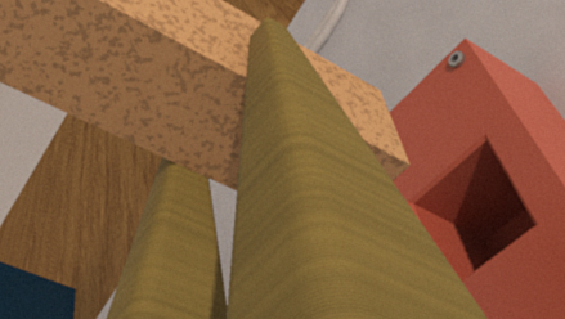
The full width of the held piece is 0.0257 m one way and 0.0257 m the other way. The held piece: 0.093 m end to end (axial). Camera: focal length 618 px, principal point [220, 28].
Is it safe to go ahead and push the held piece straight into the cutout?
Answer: Yes. It's lined up and straight, so slide it straight in.
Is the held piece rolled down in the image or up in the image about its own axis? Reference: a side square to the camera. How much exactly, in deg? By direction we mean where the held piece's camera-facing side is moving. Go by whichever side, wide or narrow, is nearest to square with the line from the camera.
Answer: Down, 31.9°
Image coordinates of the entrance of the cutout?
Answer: [464, 211]
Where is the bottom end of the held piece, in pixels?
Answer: [360, 161]
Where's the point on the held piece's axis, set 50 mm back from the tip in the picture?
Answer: [180, 68]
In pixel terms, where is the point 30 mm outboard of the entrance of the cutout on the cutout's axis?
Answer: [374, 165]
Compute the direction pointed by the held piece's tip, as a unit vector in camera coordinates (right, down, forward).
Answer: [0.83, 0.46, 0.31]
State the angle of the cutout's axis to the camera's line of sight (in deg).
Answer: 46.2°
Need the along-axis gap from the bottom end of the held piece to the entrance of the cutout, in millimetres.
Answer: 33.2 mm
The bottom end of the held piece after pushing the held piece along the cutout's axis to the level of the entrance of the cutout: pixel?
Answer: [461, 213]
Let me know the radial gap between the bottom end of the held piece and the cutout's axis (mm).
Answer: 1.1 mm
